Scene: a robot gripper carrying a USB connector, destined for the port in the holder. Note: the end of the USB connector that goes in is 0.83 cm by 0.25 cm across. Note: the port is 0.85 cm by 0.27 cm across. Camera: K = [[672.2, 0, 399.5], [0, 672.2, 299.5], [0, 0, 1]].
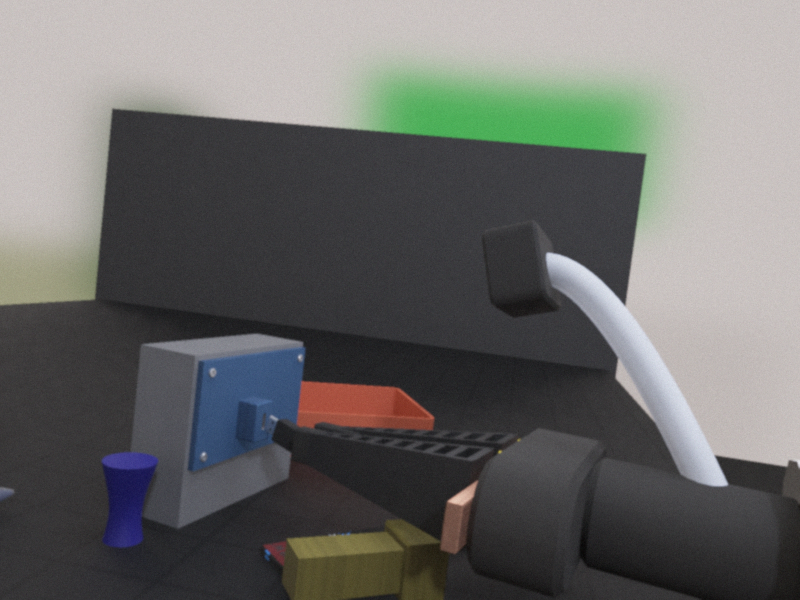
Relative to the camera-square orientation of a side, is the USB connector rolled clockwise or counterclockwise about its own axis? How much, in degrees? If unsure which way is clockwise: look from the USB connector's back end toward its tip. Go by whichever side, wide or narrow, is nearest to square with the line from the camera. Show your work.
Across its tip, its midline runs from [266, 430] to [271, 415]
Square to the camera, that would run from [264, 430] to [273, 415]
So it's rolled about 24° counterclockwise
Final answer: counterclockwise, 24 deg

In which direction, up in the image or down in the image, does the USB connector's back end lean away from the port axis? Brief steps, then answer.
Tip at [268, 423]
10 mm back along its center line: [282, 431]
If it were straight, that would be at [285, 427]
The difference has a component of 5.2 px down in the image
At about 2.11 px/mm, that's 5.2 / 2.11 = 2.5 mm
Its back end leans asin(2.5 / 10) = 14° that way, so its tip points up in the image
Final answer: down
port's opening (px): [263, 421]
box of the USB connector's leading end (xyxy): [265, 415, 272, 430]
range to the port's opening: 34.3 cm
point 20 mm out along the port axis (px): [298, 429]
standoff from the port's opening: 2.0 mm
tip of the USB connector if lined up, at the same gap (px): [267, 422]
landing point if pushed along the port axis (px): [265, 422]
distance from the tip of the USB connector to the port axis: 1.4 mm
